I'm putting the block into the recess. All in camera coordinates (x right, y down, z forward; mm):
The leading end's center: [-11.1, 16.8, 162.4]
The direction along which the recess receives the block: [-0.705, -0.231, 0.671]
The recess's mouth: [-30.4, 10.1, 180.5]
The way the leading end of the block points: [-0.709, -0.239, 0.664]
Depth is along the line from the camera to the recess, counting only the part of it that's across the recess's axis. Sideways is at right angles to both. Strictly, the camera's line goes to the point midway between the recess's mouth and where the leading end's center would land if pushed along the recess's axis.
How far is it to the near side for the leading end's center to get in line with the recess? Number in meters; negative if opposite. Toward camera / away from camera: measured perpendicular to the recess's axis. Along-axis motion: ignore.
0.0003

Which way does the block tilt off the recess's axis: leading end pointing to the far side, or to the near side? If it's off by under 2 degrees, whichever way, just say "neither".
neither

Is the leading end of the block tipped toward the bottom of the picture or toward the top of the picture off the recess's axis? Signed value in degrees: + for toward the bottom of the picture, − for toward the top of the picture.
-0.3
